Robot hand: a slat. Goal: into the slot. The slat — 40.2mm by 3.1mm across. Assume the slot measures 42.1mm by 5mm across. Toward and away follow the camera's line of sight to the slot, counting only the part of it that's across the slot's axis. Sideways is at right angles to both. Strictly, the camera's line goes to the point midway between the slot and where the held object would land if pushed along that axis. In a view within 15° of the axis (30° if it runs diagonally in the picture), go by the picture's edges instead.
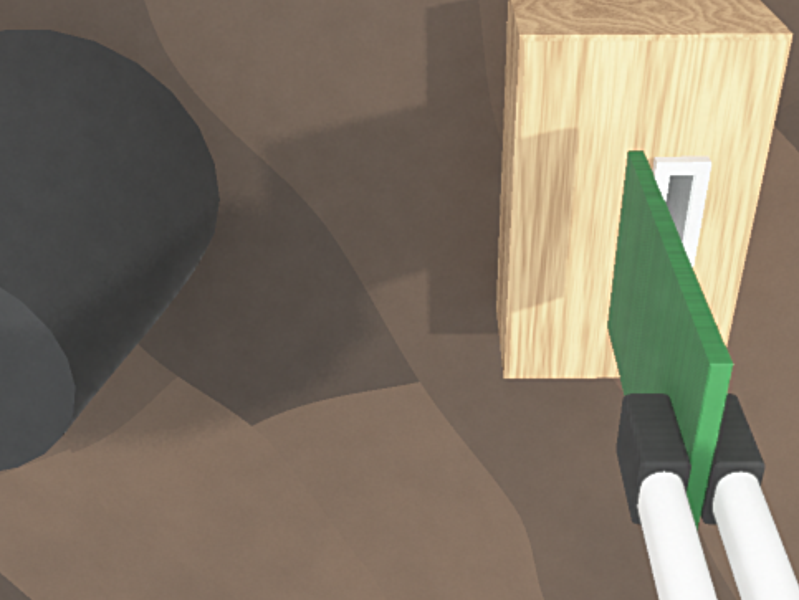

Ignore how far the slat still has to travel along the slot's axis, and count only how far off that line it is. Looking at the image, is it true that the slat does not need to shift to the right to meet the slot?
No
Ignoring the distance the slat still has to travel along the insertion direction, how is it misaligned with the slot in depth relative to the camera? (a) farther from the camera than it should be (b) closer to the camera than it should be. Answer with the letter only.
b
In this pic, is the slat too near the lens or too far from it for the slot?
Too near
